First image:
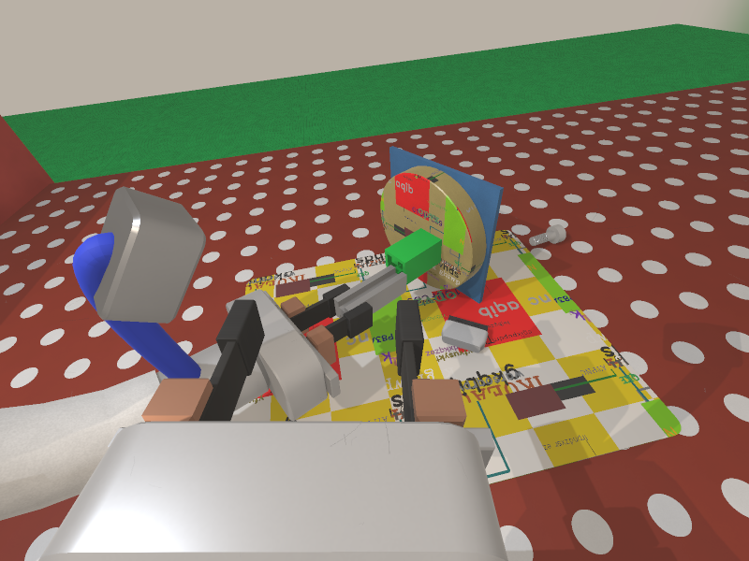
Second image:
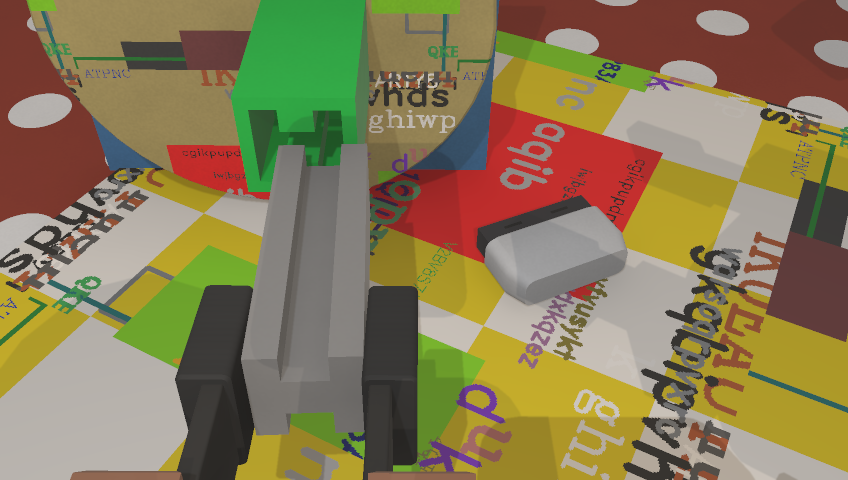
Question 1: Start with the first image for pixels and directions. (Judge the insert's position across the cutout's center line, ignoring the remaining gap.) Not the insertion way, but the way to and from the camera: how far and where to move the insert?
3 mm closer to the camera
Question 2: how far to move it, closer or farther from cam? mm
closer, 3 mm
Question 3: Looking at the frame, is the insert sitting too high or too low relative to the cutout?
Too low
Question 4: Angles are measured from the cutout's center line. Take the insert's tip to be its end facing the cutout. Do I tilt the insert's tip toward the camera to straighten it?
Yes.
